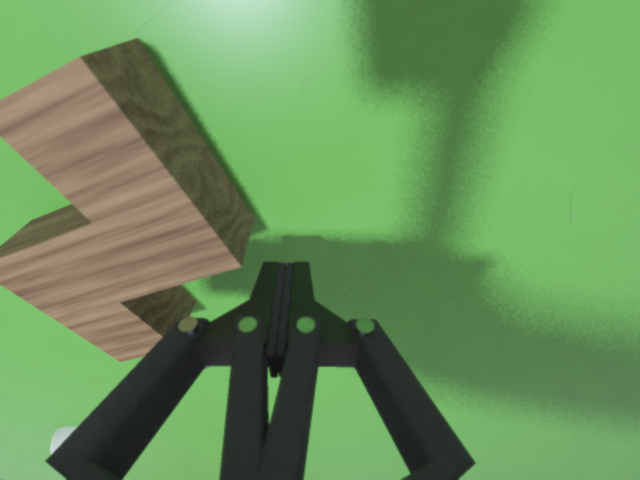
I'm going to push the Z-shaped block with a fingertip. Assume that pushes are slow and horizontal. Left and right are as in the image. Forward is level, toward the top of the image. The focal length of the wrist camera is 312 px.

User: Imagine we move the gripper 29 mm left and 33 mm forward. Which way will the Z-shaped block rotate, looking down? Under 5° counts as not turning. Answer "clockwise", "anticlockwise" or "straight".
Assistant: anticlockwise
